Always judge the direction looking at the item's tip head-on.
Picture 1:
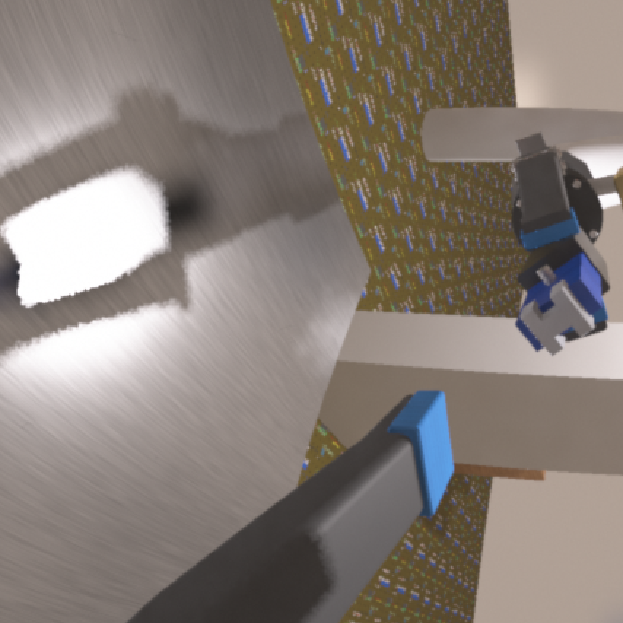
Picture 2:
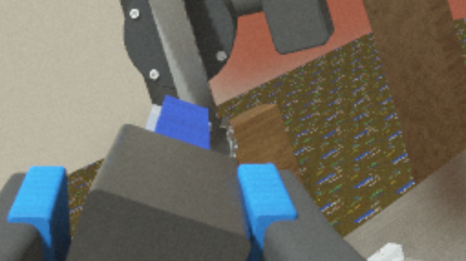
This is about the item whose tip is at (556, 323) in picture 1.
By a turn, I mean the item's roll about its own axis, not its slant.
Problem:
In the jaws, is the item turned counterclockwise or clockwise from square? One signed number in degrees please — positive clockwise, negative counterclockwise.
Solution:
-18

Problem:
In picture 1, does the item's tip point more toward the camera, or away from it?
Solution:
toward

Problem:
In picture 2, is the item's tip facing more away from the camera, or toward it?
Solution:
away
